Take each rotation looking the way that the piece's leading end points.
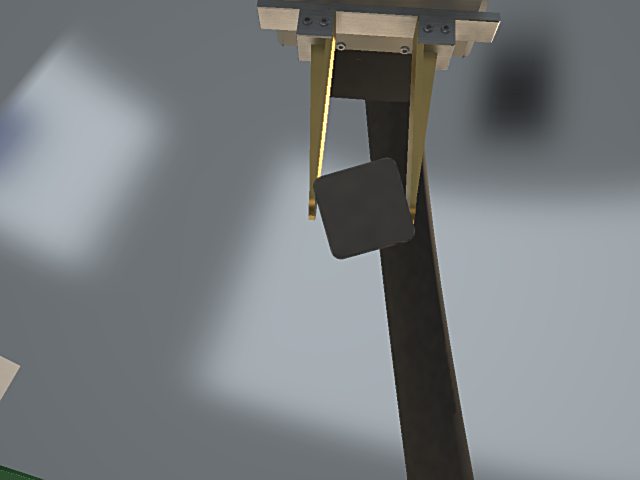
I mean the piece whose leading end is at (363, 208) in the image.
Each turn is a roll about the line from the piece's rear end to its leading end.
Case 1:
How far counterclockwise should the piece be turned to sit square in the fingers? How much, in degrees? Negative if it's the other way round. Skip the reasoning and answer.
+20.5

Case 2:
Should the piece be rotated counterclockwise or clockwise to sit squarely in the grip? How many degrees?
counterclockwise, 20.5°
